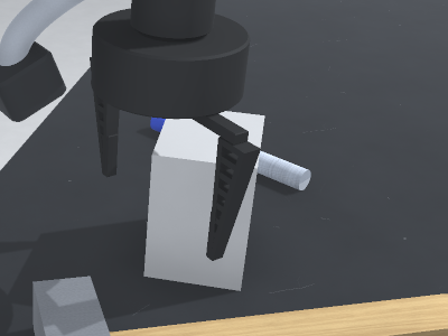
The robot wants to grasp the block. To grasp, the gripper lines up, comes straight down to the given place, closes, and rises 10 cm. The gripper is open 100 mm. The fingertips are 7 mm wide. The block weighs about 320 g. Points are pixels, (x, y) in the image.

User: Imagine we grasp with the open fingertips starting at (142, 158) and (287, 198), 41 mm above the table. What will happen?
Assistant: It's held firmly, and lifts cleanly.
